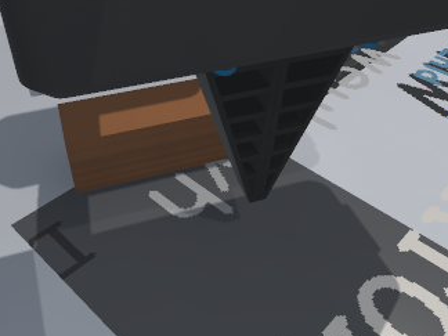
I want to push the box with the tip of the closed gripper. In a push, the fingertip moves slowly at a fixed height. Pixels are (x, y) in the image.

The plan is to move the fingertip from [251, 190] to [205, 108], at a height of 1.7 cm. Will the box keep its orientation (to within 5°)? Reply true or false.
false
